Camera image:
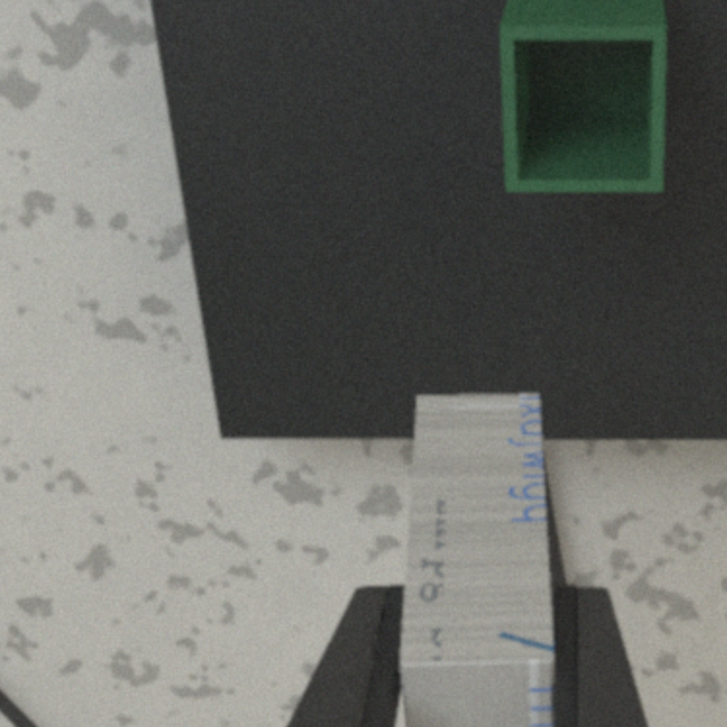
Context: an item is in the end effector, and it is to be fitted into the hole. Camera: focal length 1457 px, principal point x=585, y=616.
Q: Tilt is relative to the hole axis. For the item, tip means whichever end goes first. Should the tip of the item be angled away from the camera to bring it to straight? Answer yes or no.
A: yes
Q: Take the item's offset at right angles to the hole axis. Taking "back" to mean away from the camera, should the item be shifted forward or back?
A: forward
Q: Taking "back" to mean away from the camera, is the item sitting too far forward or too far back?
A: too far back
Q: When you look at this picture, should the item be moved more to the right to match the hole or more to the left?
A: right
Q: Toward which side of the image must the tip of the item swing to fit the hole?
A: Right
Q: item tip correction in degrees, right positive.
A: 5
